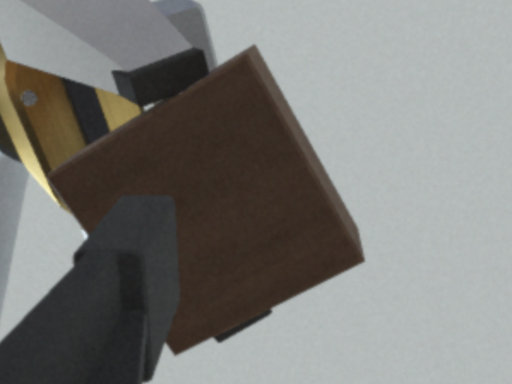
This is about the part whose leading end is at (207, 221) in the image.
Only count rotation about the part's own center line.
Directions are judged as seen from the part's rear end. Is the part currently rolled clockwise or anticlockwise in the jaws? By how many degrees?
19° clockwise
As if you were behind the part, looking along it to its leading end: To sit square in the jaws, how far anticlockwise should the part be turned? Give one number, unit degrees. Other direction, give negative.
19
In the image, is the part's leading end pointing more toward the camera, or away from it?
toward
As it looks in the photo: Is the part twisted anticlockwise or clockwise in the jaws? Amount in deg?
19° anticlockwise
